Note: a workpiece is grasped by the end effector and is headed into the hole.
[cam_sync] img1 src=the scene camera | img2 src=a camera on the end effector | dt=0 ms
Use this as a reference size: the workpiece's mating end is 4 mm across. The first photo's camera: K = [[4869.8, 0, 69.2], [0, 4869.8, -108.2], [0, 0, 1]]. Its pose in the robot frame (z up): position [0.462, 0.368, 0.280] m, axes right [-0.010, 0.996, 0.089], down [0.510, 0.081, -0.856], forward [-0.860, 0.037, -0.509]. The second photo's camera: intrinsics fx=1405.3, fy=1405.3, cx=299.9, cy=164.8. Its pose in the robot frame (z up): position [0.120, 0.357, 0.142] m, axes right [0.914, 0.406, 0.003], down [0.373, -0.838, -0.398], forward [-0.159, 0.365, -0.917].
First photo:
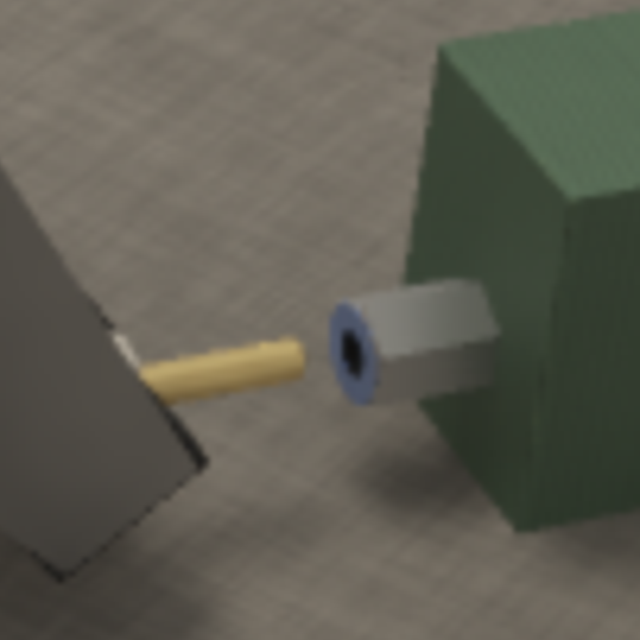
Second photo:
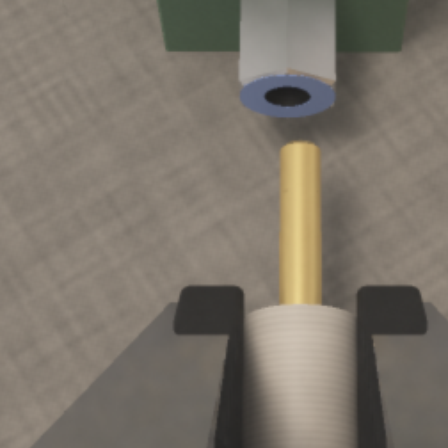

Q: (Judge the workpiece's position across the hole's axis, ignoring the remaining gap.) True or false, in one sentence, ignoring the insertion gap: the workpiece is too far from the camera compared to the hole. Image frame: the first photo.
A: False, it is not too far from the camera.
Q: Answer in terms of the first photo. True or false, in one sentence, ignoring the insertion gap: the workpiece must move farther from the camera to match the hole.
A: True, it must move farther from the camera.
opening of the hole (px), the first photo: (352, 353)
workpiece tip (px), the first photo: (300, 358)
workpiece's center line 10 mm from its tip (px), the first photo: (202, 376)
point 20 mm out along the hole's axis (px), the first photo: (157, 390)
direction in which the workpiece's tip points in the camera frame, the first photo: [0.91, -0.13, 0.38]
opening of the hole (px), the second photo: (287, 96)
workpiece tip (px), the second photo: (300, 145)
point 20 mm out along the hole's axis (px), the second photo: (286, 284)
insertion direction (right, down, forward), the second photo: [0.00, -0.92, 0.40]
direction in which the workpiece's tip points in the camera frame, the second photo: [0.00, -0.92, 0.40]
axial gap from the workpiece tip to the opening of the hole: 6 mm
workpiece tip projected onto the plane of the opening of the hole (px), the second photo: (300, 89)
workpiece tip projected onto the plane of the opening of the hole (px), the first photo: (361, 347)
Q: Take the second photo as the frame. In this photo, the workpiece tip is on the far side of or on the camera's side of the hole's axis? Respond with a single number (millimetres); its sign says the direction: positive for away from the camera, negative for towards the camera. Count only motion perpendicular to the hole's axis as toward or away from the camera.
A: -2
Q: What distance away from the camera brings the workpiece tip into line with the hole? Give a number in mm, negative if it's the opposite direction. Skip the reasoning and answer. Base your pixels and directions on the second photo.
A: +2
